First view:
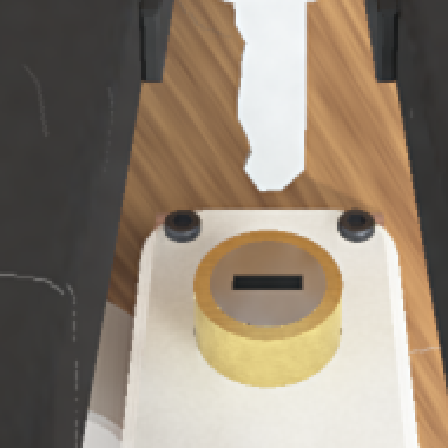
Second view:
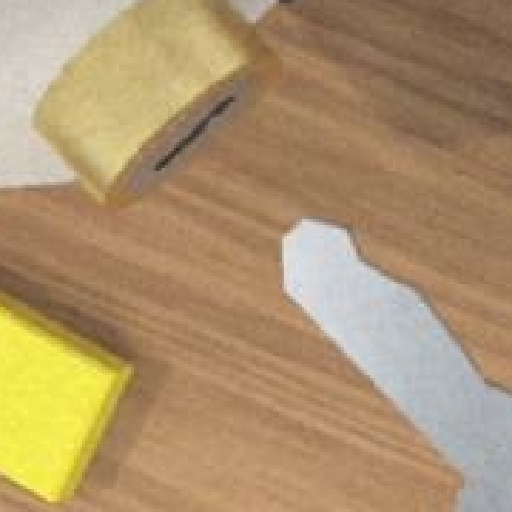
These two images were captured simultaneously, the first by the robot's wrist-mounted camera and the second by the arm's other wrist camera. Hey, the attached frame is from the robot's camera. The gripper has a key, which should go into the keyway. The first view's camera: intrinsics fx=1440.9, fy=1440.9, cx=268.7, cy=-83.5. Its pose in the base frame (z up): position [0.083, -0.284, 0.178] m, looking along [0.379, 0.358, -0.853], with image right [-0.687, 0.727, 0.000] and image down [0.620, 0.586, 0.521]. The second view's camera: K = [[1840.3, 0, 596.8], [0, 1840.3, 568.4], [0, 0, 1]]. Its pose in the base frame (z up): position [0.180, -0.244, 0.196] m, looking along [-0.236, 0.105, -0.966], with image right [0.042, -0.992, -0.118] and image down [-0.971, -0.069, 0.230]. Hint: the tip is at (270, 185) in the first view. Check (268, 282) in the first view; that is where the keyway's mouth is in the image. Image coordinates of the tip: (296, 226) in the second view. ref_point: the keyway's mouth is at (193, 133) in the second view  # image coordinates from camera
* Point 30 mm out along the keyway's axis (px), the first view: (267, 89)
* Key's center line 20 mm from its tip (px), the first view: (269, 40)
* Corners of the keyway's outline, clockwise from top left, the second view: (150, 170), (226, 96), (236, 97), (161, 170)
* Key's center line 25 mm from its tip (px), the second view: (499, 441)
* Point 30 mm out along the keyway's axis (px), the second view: (443, 421)
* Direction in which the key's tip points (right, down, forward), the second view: [-0.66, -0.70, -0.26]
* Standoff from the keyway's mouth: 10 mm
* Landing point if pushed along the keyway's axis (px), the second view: (217, 136)
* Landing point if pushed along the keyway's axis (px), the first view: (270, 243)
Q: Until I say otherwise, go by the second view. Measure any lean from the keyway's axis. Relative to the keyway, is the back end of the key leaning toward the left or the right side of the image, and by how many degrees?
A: Toward the right side, 2 degrees
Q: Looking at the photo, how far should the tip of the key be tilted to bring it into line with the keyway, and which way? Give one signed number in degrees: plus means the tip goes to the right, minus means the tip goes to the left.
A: 2°
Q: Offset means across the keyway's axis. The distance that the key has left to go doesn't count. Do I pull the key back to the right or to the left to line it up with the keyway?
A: left
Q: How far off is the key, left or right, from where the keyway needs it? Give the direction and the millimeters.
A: 1 mm right
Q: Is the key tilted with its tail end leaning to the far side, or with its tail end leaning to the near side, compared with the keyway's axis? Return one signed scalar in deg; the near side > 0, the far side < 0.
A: -9
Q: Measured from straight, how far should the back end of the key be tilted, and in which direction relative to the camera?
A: 9°, toward the camera
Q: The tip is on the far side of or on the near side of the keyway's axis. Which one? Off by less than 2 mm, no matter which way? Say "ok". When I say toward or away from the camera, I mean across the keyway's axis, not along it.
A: Far side
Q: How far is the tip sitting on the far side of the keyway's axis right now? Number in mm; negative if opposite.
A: 7
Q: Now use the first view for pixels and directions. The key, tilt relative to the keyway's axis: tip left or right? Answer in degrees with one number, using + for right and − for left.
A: 0
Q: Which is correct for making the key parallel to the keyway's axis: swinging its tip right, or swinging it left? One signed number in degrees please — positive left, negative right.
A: 0
